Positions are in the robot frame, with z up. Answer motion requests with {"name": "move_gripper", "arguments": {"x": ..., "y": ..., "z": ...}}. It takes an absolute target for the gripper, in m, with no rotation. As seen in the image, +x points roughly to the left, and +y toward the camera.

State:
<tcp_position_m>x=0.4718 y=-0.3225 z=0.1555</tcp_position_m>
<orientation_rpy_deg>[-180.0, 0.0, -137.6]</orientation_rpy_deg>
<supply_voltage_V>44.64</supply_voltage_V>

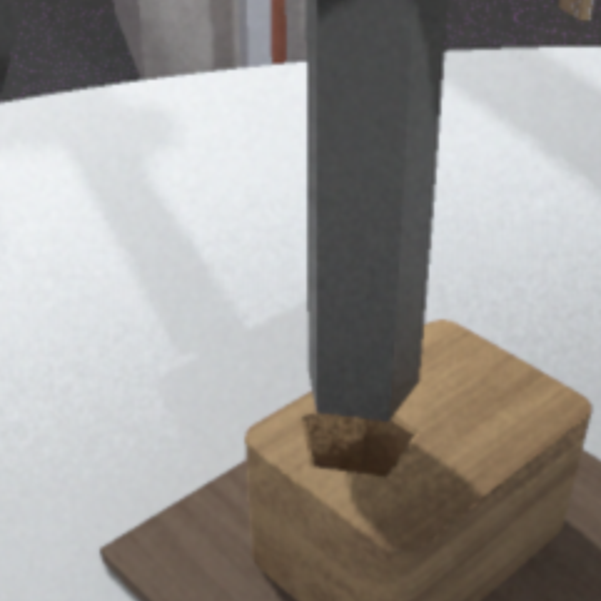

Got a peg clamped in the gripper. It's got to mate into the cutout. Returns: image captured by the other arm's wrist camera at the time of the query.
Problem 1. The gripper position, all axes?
x=0.4718 y=-0.3225 z=0.1555
